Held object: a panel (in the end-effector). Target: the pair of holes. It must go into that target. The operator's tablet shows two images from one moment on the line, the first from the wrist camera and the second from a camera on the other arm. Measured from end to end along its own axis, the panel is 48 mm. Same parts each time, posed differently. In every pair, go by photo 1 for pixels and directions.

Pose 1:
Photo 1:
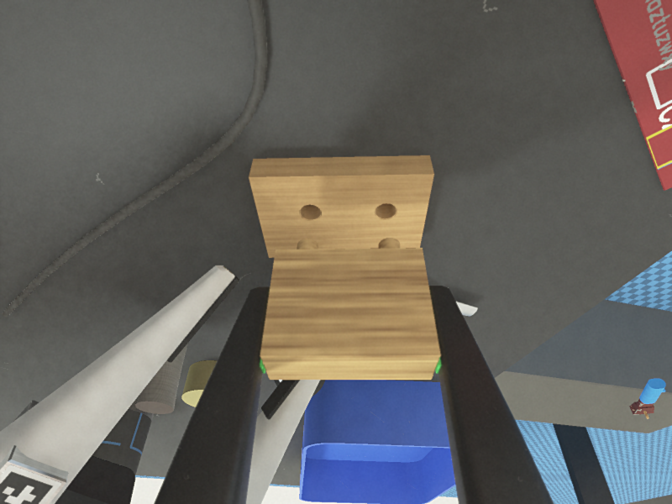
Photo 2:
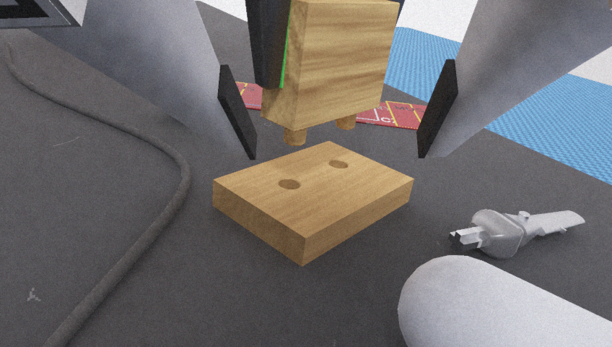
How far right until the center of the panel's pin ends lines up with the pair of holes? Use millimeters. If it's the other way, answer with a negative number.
0.0

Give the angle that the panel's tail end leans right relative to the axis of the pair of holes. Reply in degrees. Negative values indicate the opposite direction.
0

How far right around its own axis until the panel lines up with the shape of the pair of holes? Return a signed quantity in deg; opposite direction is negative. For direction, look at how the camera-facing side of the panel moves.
0

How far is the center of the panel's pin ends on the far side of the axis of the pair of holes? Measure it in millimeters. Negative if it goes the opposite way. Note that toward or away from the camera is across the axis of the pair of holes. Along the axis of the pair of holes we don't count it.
0.0

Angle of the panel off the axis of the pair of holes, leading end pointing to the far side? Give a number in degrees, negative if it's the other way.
0

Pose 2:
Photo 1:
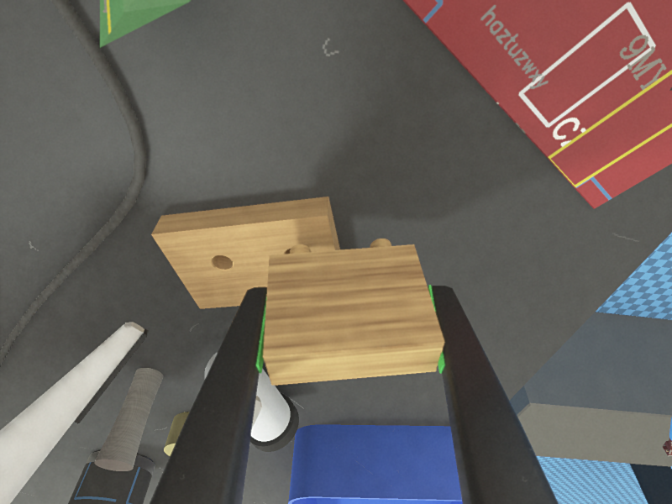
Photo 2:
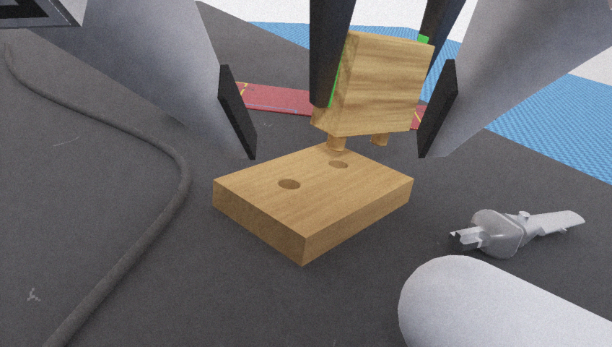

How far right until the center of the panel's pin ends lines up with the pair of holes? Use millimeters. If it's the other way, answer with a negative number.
-30.0

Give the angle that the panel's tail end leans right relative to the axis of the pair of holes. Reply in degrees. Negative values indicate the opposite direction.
6

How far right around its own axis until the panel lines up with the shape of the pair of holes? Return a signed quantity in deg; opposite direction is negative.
-8

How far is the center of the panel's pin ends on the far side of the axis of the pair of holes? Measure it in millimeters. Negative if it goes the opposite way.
-14.3

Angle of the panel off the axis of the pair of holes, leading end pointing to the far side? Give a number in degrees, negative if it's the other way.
1

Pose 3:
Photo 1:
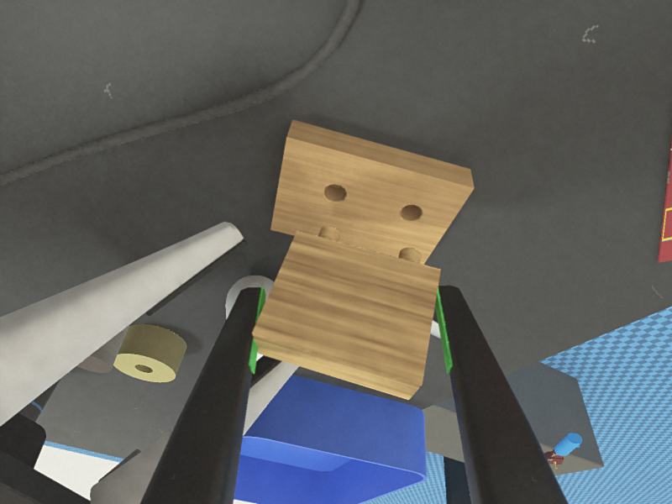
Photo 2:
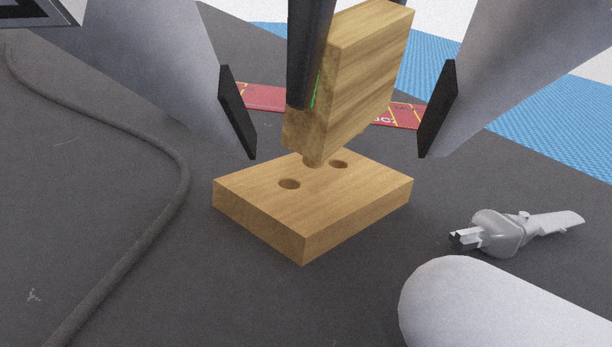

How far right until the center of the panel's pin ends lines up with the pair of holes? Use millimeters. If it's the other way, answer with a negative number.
0.2

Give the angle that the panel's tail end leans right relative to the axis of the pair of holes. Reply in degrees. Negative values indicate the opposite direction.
-10

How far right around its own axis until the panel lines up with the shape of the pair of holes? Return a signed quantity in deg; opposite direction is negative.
9

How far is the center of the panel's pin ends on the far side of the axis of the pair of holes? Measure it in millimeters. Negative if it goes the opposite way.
6.2

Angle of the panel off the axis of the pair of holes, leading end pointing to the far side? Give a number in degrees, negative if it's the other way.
-6
